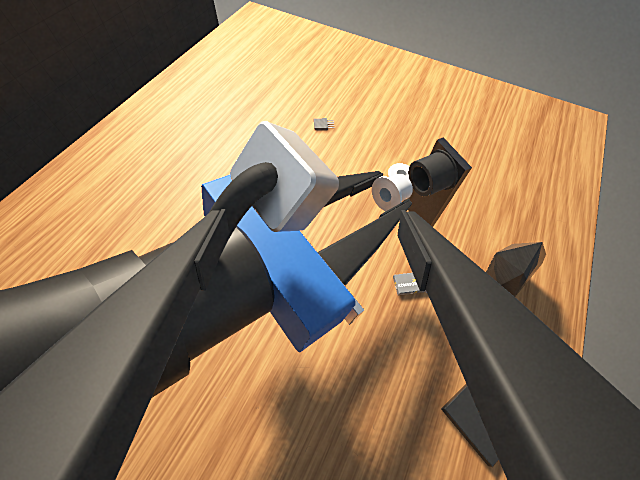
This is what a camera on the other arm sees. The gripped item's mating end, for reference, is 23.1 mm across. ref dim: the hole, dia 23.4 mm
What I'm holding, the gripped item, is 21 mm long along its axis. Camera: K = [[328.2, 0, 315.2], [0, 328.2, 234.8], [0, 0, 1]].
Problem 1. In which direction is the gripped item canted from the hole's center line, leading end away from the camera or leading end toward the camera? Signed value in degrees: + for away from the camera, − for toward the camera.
+16
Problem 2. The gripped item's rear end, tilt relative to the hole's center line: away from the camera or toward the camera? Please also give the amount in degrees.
toward, 16 deg
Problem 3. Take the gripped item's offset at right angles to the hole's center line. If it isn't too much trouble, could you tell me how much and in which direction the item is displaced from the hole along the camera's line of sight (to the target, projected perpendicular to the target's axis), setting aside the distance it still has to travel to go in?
4.1 mm toward the camera
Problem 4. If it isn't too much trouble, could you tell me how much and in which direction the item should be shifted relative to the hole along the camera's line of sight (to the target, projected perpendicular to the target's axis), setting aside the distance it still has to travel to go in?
4.1 mm away from the camera
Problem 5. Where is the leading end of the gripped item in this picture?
[401, 186]
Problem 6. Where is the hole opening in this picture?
[419, 179]
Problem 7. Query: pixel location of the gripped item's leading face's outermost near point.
[411, 182]
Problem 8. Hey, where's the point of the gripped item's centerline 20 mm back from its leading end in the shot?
[386, 194]
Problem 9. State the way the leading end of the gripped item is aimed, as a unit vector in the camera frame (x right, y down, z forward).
[0.77, -0.40, 0.50]
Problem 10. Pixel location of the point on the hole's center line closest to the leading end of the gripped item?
[399, 187]
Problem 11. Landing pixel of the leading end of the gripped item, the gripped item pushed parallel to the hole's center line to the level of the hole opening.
[422, 178]
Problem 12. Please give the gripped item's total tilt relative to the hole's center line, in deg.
16 deg
